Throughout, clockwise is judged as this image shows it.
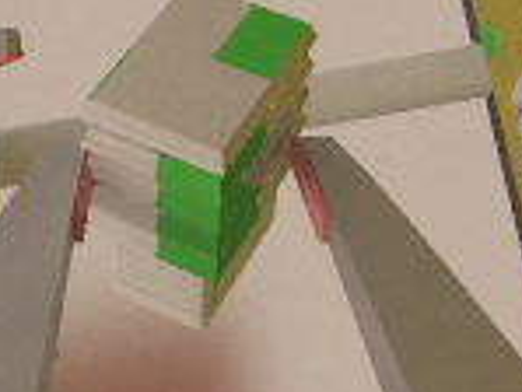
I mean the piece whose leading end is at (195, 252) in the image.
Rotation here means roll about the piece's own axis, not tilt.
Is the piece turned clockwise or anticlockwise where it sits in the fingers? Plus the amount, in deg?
29° clockwise

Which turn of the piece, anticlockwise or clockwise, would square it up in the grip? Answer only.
Anticlockwise
